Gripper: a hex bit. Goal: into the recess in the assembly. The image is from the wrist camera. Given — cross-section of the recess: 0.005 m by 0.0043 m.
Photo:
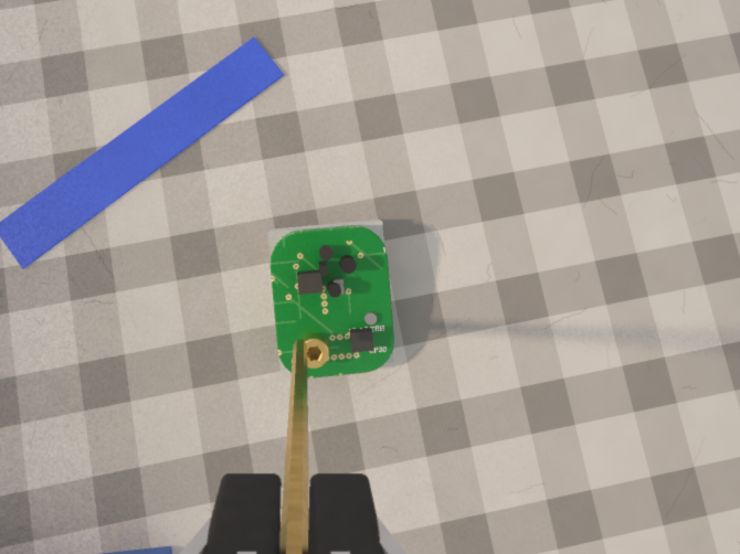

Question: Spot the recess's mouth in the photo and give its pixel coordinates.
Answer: (314, 354)
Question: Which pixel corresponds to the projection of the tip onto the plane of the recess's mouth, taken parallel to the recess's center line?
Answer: (300, 334)
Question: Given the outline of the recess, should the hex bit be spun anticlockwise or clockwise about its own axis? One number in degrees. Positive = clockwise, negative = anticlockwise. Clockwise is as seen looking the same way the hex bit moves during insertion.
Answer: -6
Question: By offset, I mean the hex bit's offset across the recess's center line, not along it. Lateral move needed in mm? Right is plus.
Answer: 4.2 mm
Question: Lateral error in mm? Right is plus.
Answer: -4.2 mm
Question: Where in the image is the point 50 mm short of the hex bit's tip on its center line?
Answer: (297, 453)
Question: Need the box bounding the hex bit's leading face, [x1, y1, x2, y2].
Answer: [293, 339, 306, 351]
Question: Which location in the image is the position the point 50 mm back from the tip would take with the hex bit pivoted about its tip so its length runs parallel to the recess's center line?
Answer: (297, 452)
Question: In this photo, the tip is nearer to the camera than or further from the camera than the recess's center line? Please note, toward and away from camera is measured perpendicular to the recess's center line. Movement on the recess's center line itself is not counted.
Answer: Nearer
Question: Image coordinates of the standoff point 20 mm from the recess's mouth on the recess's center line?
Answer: (315, 384)
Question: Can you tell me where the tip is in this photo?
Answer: (300, 345)
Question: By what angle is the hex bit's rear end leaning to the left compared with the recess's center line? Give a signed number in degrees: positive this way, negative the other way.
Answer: 0
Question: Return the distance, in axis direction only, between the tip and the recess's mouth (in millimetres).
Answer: 8.4 mm
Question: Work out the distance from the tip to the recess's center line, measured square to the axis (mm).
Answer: 7.6 mm
